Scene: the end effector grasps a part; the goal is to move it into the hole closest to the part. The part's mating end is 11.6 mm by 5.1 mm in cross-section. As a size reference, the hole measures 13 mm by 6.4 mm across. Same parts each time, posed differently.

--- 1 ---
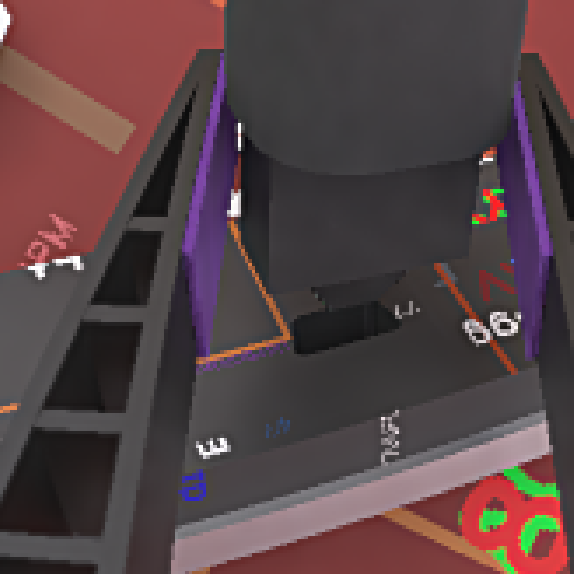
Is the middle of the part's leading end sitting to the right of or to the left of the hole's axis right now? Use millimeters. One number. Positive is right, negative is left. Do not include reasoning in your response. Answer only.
1.1

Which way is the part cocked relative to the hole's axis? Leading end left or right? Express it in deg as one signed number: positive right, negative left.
-5

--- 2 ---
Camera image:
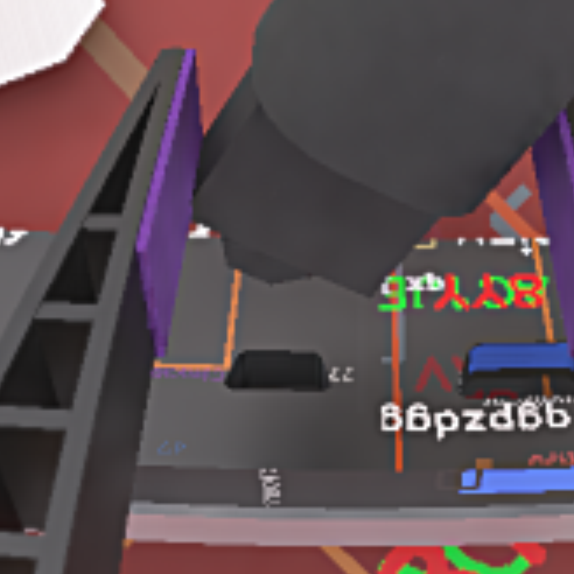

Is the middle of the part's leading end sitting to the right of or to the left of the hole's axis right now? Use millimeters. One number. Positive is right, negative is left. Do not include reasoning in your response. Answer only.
-2.2

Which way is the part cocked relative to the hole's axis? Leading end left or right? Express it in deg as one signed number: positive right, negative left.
-32

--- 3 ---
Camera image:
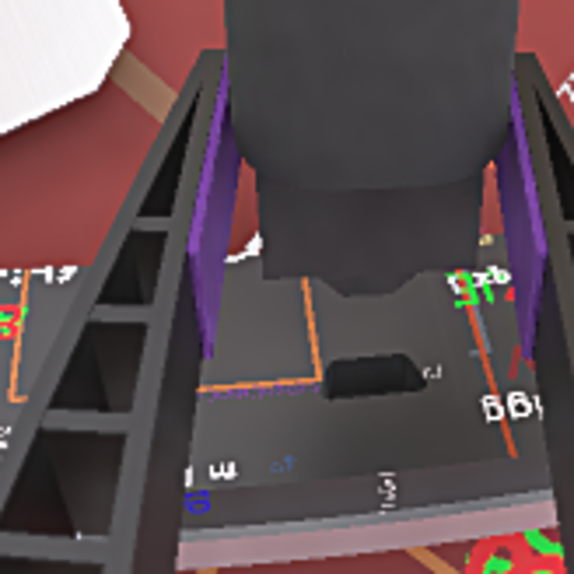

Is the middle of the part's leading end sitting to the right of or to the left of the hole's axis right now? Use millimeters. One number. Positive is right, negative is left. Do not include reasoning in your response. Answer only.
-0.5

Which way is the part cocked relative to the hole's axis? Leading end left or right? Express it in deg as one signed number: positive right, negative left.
0

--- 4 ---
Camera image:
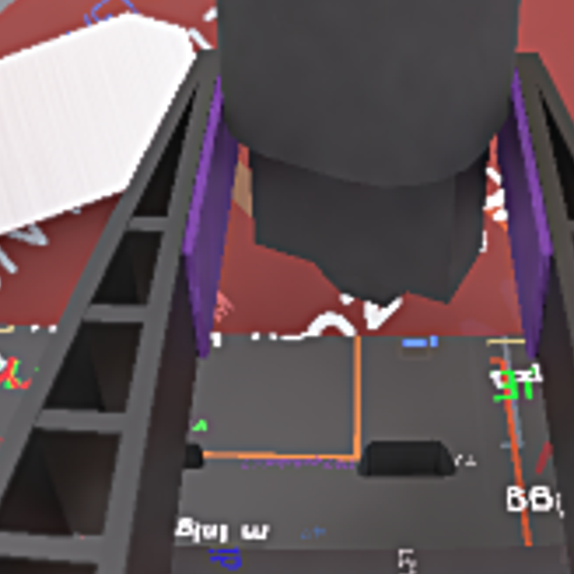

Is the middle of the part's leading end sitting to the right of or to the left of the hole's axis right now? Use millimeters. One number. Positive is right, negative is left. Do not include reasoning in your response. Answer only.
-4.9

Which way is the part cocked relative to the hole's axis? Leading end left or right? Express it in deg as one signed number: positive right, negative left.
0

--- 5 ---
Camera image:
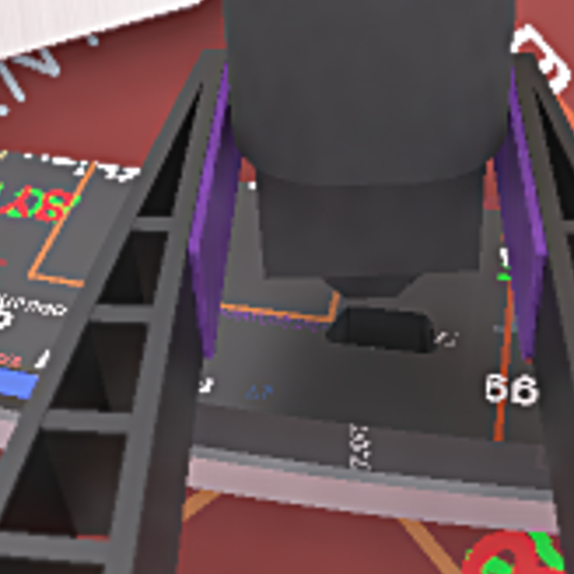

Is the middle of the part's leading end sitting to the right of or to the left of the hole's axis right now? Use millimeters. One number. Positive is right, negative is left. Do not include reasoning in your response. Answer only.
-1.6

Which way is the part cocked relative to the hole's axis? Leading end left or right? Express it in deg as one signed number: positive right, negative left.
1

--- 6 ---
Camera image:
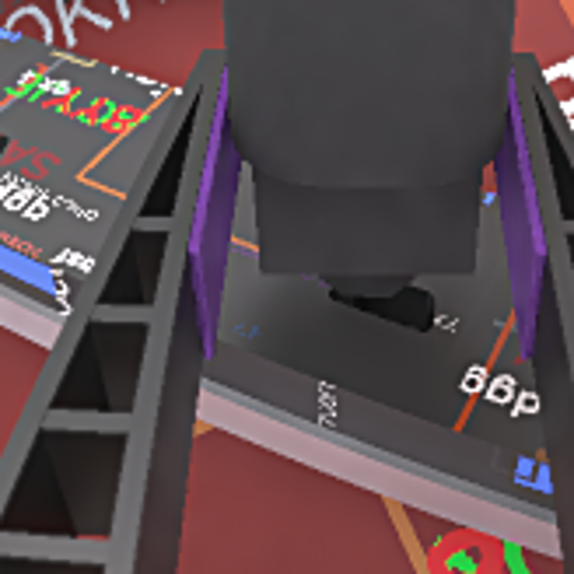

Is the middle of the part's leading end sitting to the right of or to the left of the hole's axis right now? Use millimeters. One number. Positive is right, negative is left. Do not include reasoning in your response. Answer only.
-2.4

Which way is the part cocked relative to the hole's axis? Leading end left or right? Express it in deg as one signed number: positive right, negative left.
3
